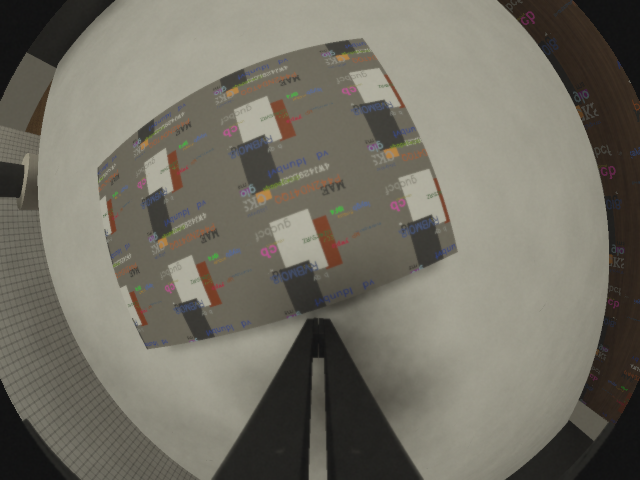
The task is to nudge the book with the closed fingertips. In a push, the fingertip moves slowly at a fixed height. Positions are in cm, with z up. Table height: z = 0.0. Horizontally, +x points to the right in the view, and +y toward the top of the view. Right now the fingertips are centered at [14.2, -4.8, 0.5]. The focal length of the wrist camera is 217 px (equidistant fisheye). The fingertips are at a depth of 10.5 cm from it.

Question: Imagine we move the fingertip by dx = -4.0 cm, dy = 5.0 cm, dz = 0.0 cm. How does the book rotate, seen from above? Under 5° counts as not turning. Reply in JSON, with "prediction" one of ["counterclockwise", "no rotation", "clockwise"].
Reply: {"prediction": "clockwise"}

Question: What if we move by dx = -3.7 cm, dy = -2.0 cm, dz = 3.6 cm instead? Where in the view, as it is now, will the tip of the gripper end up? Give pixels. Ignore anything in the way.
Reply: [232, 399]
